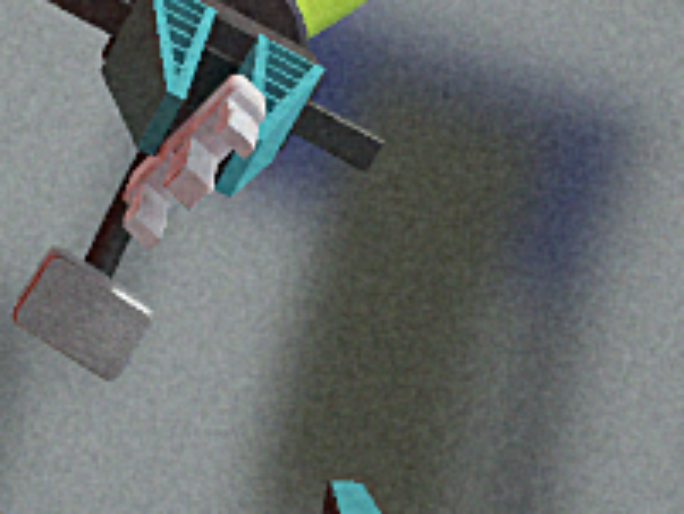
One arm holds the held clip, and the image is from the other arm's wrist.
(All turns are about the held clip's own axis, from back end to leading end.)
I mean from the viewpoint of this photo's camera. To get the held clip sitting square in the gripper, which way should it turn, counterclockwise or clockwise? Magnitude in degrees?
16 degrees counterclockwise
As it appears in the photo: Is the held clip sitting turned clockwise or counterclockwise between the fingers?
Clockwise
